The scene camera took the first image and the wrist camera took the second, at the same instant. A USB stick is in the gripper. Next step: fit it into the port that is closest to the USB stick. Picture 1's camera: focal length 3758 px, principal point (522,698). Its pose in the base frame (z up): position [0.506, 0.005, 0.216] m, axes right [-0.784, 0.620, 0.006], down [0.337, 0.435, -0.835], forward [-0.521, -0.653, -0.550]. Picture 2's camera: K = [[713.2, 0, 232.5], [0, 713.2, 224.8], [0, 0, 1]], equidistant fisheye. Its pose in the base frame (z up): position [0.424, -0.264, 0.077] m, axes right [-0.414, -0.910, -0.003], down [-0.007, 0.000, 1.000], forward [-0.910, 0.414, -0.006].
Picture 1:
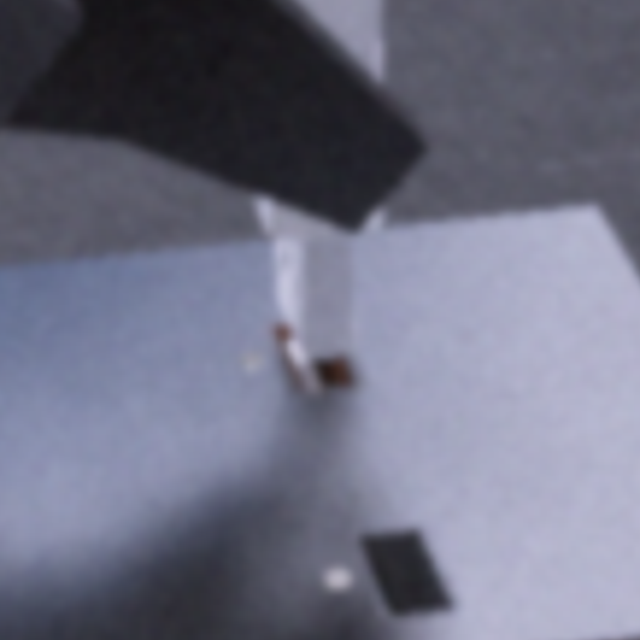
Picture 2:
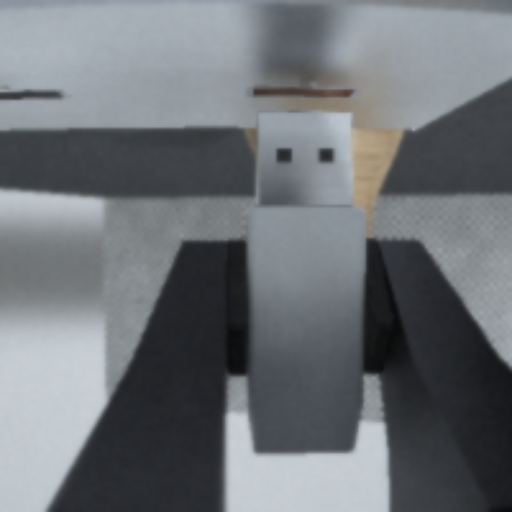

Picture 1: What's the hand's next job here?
It's lined up and straight, so guide it straight in.
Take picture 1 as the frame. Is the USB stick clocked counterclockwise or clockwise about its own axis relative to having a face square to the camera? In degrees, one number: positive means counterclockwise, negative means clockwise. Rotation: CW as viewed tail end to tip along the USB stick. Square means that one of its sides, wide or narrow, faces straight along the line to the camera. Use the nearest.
+10
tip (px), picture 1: (316,328)
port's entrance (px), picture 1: (313,355)
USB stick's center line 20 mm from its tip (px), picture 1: (309,117)
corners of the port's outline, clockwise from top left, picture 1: (270,325), (328,319), (357,386), (298,392)
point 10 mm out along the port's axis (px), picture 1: (310,252)
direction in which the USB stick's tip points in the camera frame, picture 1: [0.00, 0.84, 0.55]
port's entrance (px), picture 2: (302,92)
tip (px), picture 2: (303,113)
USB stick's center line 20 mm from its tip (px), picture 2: (303,270)
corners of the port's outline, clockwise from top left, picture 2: (253,87), (355,89), (348,97), (252,95)
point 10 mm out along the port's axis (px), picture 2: (303,170)
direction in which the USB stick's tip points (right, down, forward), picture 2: [0.00, -1.00, 0.01]
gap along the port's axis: 2.6 mm
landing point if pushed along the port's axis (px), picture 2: (302,92)
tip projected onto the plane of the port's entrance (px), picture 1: (317,354)
